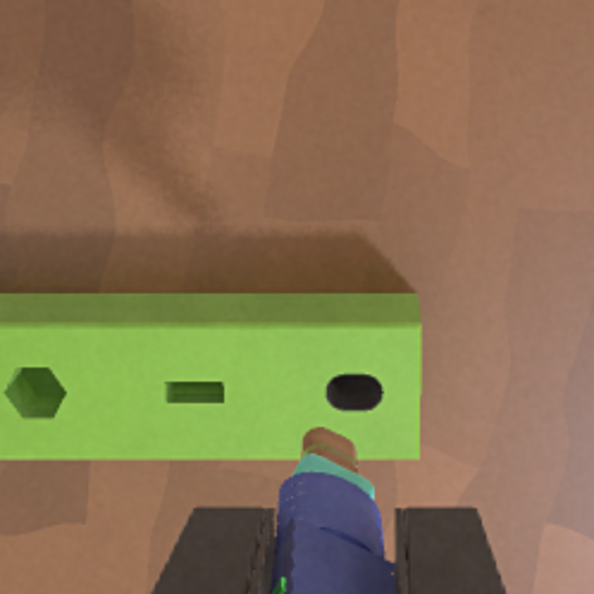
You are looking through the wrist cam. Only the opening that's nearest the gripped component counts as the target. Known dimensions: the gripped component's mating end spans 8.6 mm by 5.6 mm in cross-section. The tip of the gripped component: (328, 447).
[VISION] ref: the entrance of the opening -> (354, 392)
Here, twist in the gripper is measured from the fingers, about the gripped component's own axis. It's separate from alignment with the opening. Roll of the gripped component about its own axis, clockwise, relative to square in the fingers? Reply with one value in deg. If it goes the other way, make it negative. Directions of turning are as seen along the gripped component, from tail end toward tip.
29
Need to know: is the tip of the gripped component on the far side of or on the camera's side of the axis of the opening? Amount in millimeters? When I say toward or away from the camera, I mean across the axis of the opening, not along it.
0 mm
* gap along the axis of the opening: 24 mm
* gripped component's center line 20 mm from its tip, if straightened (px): (324, 506)
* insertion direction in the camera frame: [0.00, -0.37, 0.93]
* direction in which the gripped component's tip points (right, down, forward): [-0.04, -0.38, 0.93]
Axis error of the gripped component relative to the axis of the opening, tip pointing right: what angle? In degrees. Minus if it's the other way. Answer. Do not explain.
-2
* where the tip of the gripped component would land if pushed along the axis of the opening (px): (333, 390)
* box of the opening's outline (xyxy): [326, 374, 382, 410]
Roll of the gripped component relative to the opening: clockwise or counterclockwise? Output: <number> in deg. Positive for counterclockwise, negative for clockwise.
-29
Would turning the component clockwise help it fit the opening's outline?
No.
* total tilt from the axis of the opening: 2 deg
